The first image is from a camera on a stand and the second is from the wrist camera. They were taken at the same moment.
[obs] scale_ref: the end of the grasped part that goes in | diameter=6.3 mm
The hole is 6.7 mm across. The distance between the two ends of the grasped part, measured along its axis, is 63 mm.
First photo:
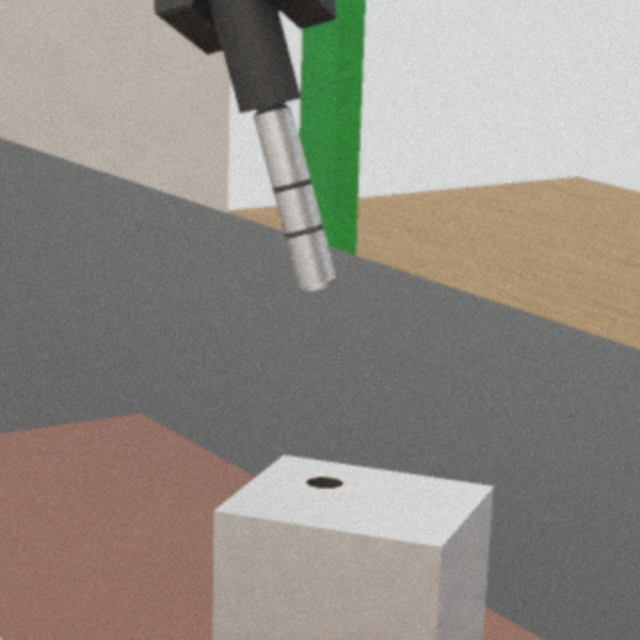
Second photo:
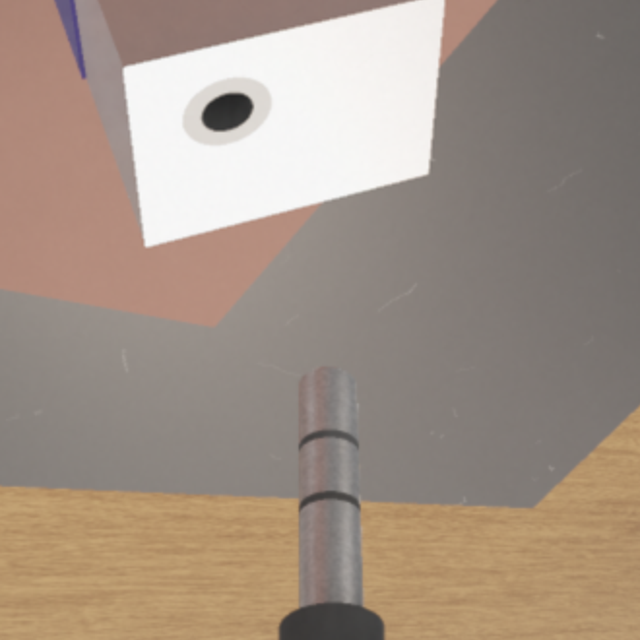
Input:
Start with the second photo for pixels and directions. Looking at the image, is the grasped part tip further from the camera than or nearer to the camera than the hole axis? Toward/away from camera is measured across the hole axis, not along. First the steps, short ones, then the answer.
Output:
The second photo: leading end at (327, 378), hole at (227, 112)
The first photo: leading end at (318, 288), hole at (324, 483)
Let g be the gap along the axis, d the offset away from the second photo's camera, and s the offset to the right in the second photo
s ≈ -1.4 mm
In the second photo it looks 31.1 mm out along the axis: 0.74 g + 0.67 d = 31.1
In the first photo it looks 31.9 mm out along the axis: 0.94 g - 0.33 d - 0.03 s = 31.9
Solving: g = 36.2 mm, d = 6.5 mm
Answer: Further
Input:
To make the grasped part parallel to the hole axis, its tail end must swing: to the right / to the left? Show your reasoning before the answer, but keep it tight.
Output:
Leading end at (327, 378)
20 mm back along its center line: (330, 537)
If it were straight, that would be at (392, 532)
The difference has a component of 59.5 px to the left
At about 9.85 px/mm, that's 59.5 / 9.85 = 6.0 mm
Its tail end leans asin(6.0 / 20) = 17° that way, so its leading end points to the right
Answer: Right
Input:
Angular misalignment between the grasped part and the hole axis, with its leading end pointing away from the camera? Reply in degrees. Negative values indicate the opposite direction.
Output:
7
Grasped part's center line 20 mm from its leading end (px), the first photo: (286, 167)
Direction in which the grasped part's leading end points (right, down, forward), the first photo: [0.24, 0.94, 0.23]
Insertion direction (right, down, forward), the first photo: [-0.06, 0.93, 0.36]
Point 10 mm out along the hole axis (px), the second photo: (252, 170)
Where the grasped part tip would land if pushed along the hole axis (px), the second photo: (230, 149)
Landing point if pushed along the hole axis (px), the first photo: (312, 495)
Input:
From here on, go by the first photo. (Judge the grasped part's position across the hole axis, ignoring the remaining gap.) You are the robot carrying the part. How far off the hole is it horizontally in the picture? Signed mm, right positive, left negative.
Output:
-2.1 mm
